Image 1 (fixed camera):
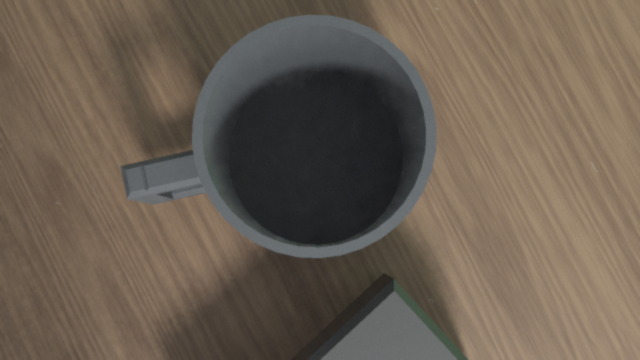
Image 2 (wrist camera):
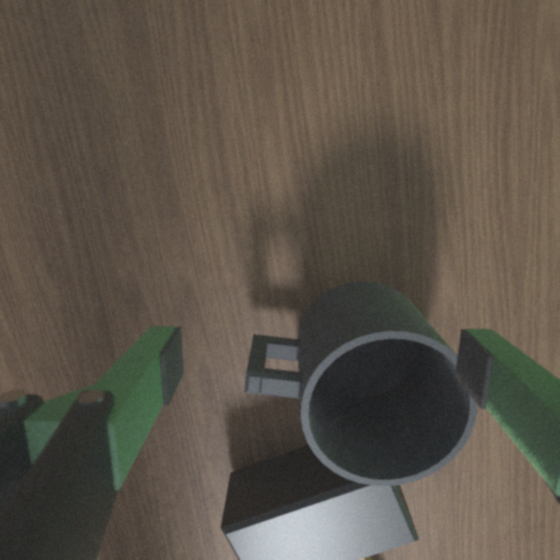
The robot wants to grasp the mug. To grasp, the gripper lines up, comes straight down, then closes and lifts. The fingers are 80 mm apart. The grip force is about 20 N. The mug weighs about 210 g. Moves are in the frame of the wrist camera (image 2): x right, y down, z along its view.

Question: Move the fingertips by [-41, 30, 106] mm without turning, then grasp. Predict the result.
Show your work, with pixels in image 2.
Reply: Open fingertips: [151, 373] and [299, 375]
Their height above the table: 48 mm
Way in: a finger hits the mug at [302, 400].
Answer: A finger hits the mug on the way in.

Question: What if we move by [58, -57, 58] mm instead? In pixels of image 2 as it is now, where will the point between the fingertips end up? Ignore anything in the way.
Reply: [442, 196]

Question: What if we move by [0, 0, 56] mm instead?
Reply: [307, 329]

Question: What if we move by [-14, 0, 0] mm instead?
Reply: [270, 351]

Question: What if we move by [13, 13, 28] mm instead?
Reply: [348, 373]

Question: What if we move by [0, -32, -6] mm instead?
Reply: [321, 238]

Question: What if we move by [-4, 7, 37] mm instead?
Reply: [301, 354]

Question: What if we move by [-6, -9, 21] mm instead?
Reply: [295, 313]

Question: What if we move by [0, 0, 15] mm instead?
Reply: [315, 343]
